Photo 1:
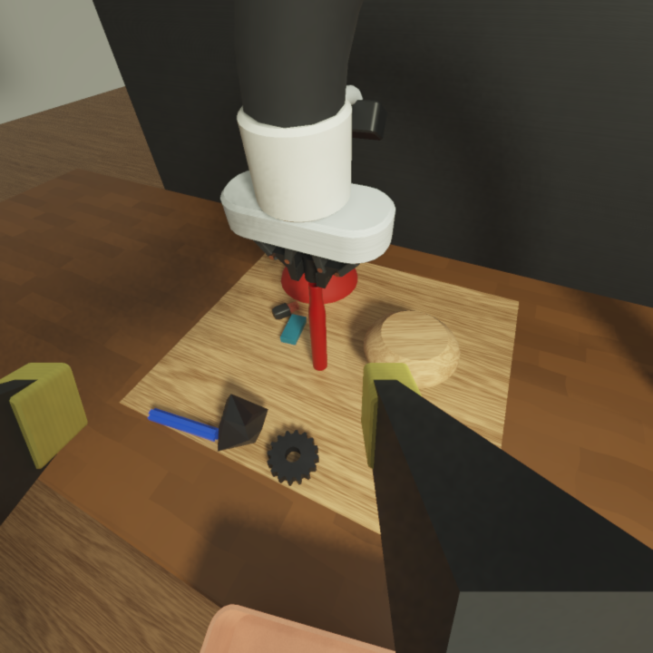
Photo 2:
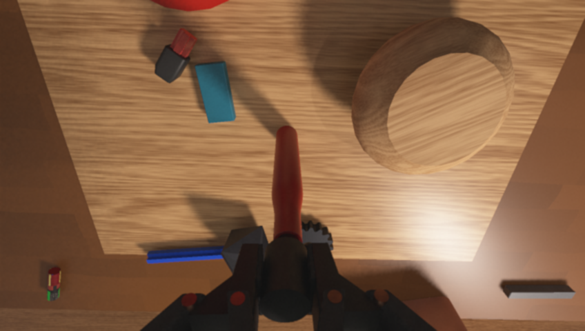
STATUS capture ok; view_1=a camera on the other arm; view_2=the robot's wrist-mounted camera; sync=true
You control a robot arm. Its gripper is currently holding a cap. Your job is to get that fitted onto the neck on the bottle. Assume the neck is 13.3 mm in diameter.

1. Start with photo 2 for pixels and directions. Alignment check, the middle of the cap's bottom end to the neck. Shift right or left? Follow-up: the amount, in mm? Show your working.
Leading end at [286, 252], neck at [287, 242]
Gap along the axis ≈ 6.7 mm
Pushed straight on, it lands at [286, 241]
Its miss has a component of 1.7 px left
Scale that way ≈ 2.24 px/mm
Offset = 1.7 / 2.24 = 0.8 mm
Answer: 0.8 mm right
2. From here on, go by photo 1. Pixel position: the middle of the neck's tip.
[315, 283]
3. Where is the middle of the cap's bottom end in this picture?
[314, 277]
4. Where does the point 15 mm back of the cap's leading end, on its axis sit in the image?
[313, 264]
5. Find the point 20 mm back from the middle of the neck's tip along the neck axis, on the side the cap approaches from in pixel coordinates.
[314, 266]
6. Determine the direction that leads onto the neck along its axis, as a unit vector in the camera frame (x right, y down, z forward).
[0.02, 0.68, 0.74]
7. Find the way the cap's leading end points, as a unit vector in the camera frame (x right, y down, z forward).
[0.04, 0.68, 0.73]
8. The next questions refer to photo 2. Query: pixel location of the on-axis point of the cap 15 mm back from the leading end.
[285, 281]
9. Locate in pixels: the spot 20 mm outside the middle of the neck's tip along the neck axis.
[288, 279]
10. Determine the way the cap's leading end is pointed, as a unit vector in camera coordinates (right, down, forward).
[0.00, -0.46, 0.89]
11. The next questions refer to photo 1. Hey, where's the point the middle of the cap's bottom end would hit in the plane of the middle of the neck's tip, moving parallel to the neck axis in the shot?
[314, 282]
